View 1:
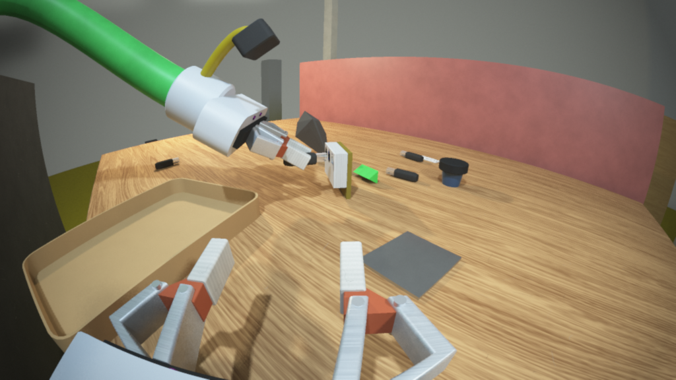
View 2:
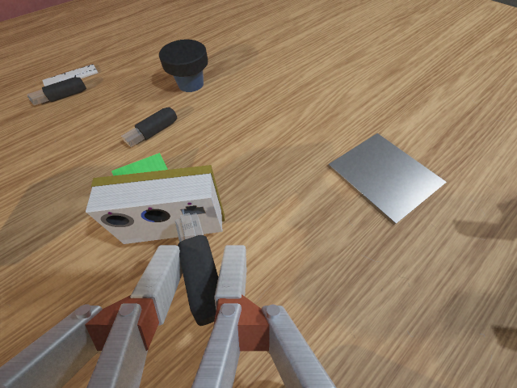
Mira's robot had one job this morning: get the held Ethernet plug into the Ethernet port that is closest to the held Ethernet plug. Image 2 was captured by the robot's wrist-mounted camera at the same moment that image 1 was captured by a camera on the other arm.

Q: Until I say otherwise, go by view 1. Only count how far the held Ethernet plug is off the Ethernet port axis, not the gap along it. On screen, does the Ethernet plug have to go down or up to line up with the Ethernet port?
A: Down
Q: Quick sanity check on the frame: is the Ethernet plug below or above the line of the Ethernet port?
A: Above
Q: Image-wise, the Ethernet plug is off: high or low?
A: High
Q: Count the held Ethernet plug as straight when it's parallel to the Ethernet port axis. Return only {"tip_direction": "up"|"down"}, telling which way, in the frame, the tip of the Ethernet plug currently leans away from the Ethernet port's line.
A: {"tip_direction": "up"}
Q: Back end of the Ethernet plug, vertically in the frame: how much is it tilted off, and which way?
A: 2°, down
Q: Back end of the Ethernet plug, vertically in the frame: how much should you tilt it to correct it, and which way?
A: 2°, up
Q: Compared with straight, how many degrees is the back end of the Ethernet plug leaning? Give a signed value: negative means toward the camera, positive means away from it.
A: -13°
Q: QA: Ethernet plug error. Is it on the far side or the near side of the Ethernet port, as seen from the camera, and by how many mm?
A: Far side, 1.1 mm
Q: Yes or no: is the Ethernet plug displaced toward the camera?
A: No
